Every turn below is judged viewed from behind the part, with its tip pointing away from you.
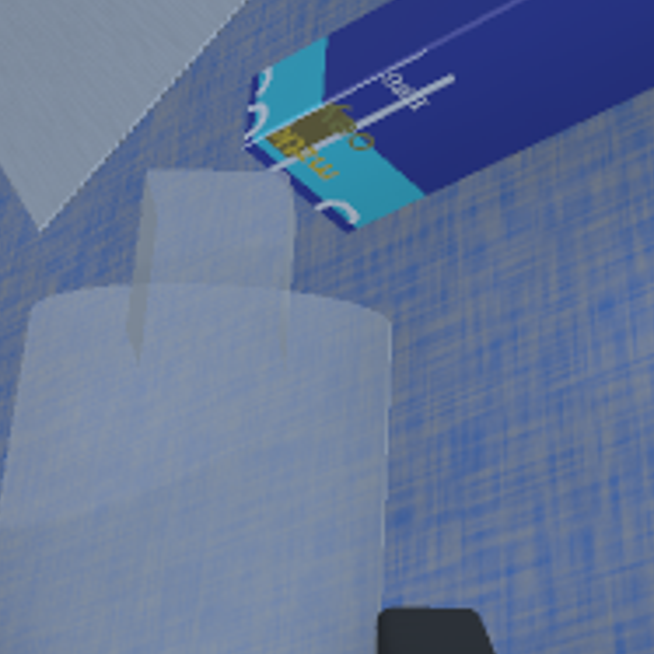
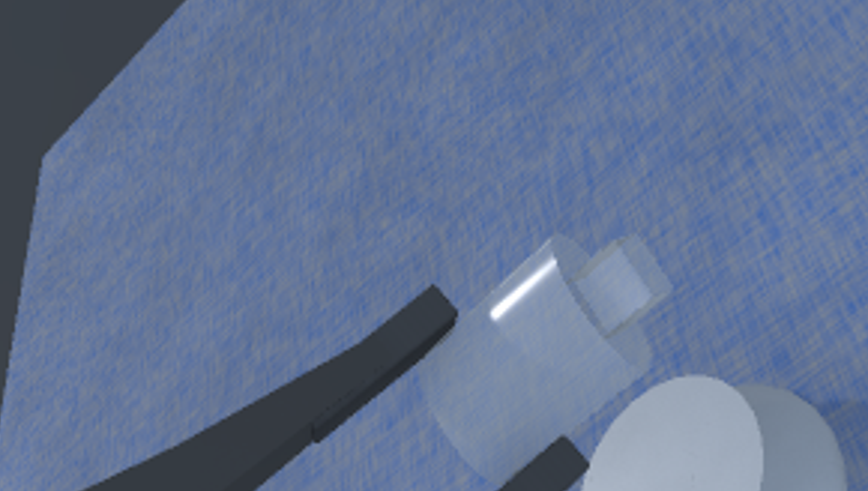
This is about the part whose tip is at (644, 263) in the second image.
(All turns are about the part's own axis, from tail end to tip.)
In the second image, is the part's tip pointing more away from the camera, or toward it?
Toward

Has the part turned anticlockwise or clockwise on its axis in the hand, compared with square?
Anticlockwise
